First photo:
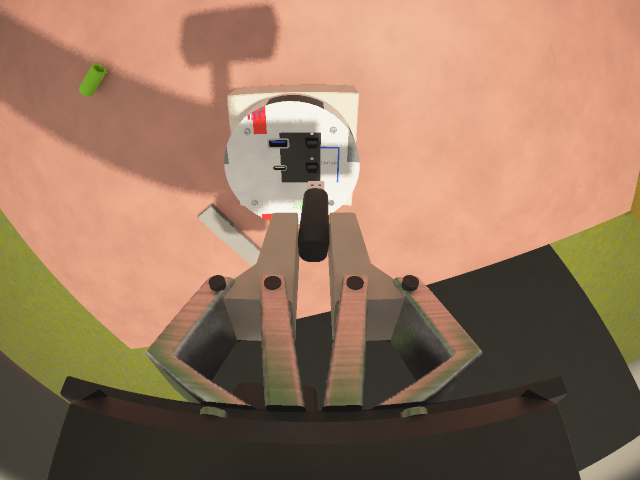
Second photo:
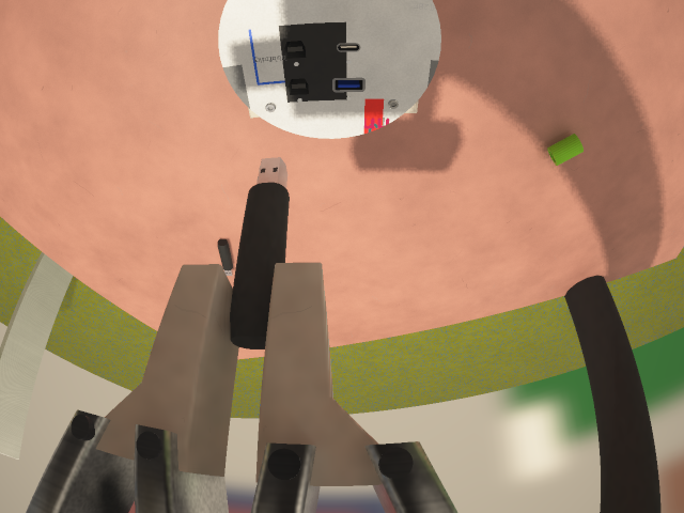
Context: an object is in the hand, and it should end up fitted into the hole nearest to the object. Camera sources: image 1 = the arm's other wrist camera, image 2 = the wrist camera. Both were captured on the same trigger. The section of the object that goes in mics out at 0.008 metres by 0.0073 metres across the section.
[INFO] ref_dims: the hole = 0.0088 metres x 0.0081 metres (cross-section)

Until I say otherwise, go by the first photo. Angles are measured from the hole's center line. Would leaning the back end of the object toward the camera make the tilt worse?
Yes

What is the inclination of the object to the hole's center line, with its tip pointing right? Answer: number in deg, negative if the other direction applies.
+1.5

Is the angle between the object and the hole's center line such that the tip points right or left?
Right
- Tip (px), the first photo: (316, 187)
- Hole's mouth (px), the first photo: (312, 143)
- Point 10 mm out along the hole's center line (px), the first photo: (311, 148)
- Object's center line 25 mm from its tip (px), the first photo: (315, 211)
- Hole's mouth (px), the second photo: (298, 86)
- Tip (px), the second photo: (273, 166)
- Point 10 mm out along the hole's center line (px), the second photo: (296, 95)
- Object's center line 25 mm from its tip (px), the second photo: (264, 232)
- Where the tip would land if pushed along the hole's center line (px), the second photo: (293, 85)
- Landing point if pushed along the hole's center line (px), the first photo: (315, 144)
